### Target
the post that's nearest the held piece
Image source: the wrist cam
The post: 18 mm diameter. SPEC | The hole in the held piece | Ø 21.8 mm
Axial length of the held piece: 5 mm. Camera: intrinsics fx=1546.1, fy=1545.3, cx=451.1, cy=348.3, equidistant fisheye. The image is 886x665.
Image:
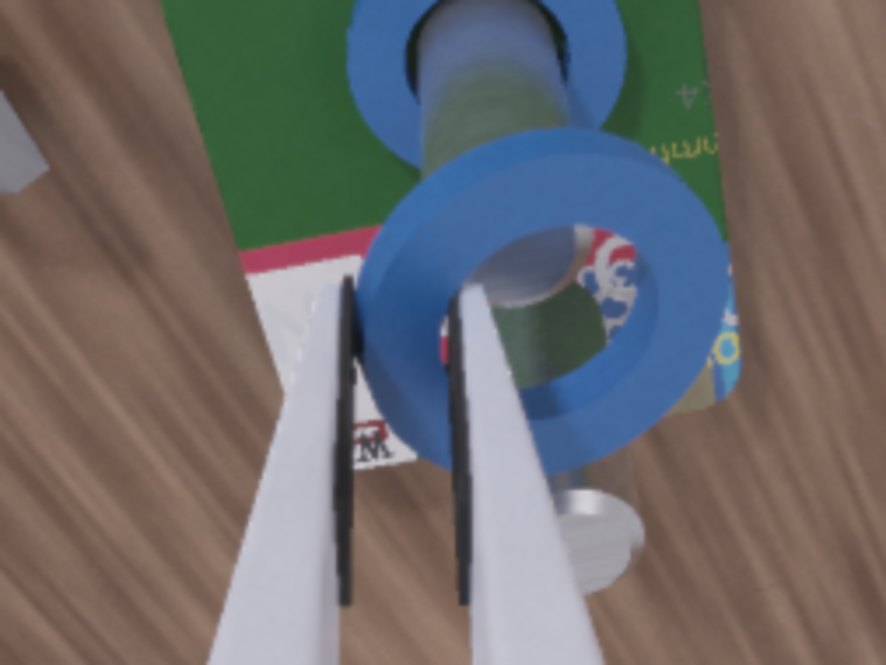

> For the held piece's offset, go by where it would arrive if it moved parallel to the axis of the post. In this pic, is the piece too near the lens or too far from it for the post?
Too near
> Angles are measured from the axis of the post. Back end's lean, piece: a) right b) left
a
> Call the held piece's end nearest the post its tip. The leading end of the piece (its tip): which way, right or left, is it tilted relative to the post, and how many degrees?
Left, 14°
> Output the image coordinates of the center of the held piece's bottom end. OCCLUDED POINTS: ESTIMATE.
[533, 296]
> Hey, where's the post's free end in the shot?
[510, 247]
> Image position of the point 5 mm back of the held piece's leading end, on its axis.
[550, 324]
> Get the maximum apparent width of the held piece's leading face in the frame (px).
374
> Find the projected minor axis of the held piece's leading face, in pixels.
296
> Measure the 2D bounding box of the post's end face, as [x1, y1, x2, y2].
[444, 189, 576, 301]
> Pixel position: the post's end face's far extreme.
[517, 301]
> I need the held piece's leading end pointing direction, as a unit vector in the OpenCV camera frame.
[-0.27, -0.55, 0.79]
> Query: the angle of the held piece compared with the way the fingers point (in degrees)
14
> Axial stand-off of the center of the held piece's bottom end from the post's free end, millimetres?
13.5 mm
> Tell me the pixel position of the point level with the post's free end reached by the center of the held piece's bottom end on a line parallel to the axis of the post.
[523, 224]
